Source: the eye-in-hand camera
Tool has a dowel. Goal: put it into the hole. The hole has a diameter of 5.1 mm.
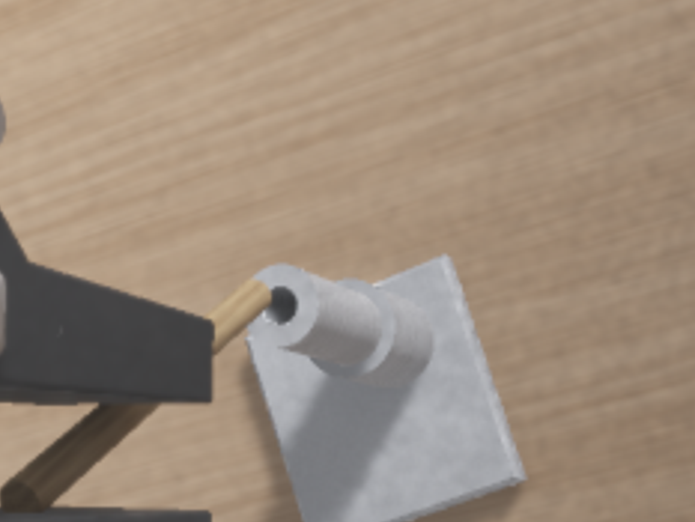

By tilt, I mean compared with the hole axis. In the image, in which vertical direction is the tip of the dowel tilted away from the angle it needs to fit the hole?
Up
